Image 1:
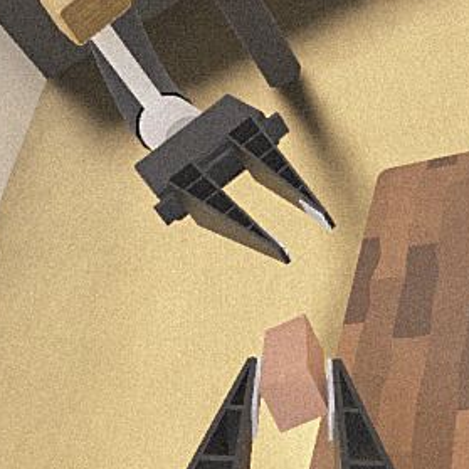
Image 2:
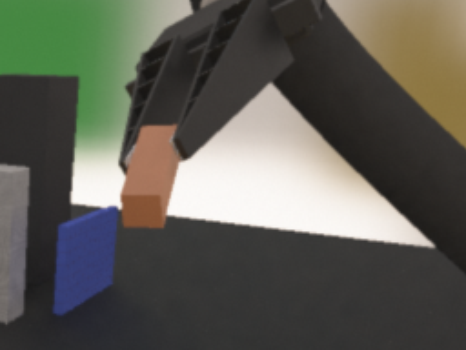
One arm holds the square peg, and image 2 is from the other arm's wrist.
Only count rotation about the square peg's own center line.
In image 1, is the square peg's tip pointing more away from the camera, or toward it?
away

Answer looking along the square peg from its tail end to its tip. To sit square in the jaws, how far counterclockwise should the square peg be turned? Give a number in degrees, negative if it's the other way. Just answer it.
-26
